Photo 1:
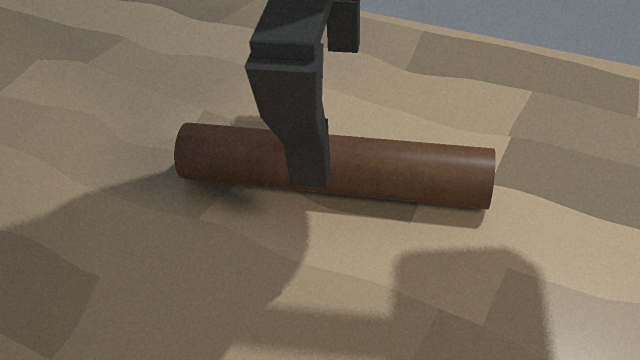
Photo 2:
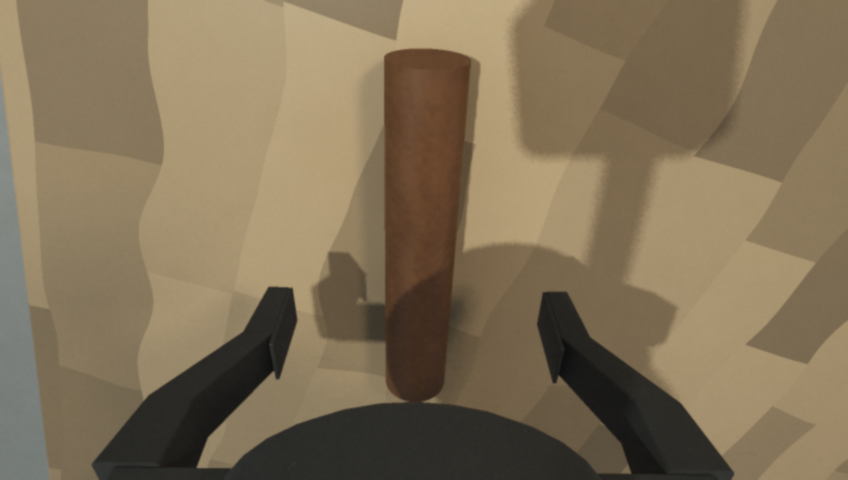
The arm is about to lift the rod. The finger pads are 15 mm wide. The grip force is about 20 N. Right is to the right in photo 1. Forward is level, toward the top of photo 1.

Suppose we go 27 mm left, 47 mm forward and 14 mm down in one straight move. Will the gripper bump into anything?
No
